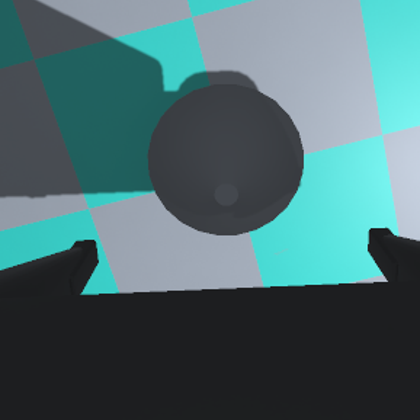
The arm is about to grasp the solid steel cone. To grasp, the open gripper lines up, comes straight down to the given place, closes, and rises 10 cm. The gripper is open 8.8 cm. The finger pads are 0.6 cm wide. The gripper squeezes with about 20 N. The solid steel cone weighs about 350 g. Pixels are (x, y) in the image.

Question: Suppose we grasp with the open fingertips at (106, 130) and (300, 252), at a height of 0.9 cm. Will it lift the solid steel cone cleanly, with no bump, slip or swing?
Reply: No
